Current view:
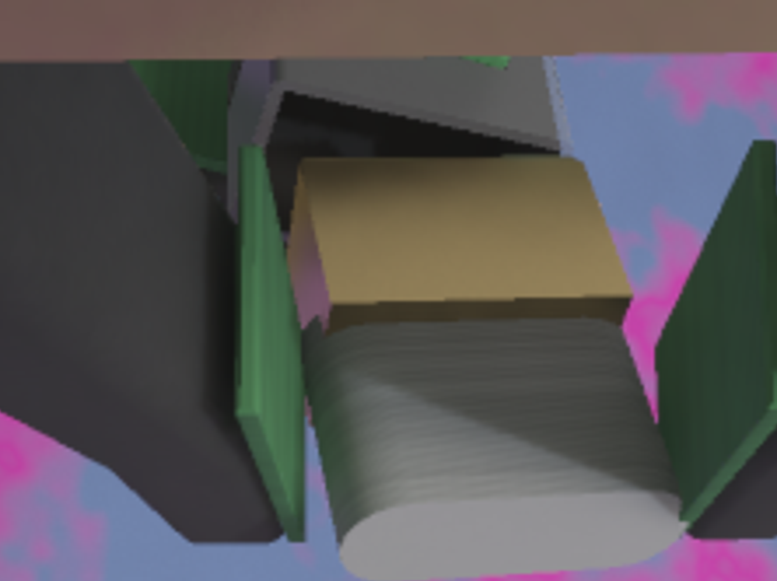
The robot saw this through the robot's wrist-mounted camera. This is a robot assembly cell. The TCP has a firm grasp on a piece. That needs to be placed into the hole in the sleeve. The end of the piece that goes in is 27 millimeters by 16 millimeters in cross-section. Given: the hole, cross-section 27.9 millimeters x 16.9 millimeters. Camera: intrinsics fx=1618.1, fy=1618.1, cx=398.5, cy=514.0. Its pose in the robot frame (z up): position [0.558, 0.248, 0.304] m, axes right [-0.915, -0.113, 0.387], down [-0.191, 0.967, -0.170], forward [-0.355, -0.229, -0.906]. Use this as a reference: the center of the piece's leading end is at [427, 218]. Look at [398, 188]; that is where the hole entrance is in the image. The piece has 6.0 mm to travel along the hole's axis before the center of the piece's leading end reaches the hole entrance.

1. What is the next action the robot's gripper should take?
Swing the piece's tail end 6° left and 2° closer to the camera, pivoting on its leading end. Turn it 9° clockwise, as seen from its tail end. Move the piece 2.4 mm left and 1.1 mm farther from the camera. Then slide it straight in.
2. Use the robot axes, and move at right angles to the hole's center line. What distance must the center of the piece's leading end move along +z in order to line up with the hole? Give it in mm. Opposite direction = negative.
-1.9
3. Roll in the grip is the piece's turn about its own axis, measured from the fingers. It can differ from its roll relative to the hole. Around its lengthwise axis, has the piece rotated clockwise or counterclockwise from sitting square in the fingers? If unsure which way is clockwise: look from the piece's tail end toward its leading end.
clockwise
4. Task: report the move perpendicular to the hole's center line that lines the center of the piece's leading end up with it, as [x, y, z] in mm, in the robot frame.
[1.6, 0.9, -1.9]
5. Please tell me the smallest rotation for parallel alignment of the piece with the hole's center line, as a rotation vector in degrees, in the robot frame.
[-1, 3, -6]
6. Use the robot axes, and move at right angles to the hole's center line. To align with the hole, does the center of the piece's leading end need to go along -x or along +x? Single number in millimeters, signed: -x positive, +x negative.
-1.6
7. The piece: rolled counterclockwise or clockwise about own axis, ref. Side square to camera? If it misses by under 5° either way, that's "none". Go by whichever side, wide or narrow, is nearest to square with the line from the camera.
clockwise
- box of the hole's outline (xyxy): [240, 90, 561, 274]
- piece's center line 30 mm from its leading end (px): [496, 461]
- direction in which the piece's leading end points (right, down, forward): [-0.19, -0.80, 0.58]
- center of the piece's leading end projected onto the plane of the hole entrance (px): [422, 176]
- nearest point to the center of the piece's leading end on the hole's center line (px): [403, 229]
